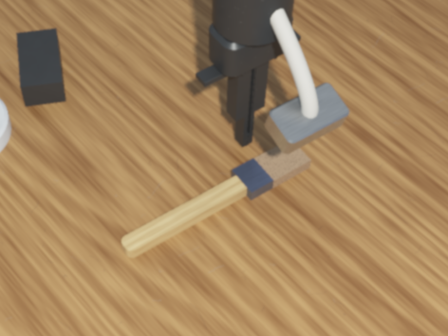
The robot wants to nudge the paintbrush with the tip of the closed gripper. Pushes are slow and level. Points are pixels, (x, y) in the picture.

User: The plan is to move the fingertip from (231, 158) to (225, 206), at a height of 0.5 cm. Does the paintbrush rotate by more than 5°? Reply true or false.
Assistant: false
